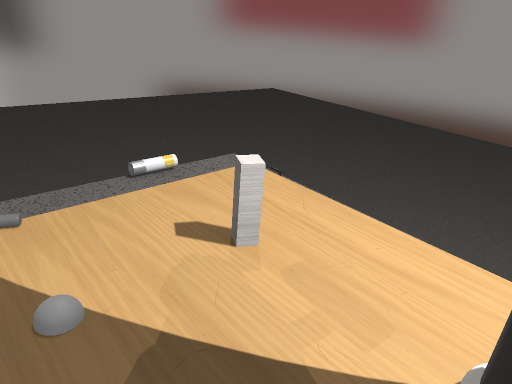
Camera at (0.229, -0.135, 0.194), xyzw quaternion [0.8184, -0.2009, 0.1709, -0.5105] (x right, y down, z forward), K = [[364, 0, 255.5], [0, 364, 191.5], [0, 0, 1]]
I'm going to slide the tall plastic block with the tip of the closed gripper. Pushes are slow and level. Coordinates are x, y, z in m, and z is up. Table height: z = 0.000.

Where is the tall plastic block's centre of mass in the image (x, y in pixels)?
(247, 201)

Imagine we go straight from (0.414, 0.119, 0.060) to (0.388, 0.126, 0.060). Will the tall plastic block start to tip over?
Yes.
